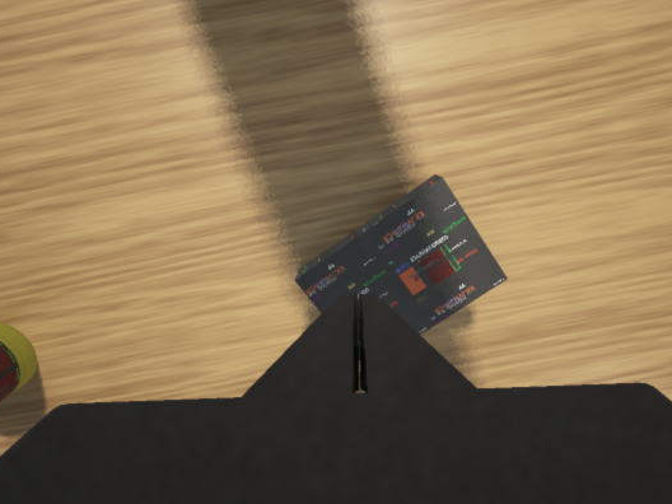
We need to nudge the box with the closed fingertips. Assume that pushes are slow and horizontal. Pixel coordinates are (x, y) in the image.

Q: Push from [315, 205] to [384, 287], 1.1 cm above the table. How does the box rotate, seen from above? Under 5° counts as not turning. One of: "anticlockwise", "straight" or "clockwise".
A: anticlockwise
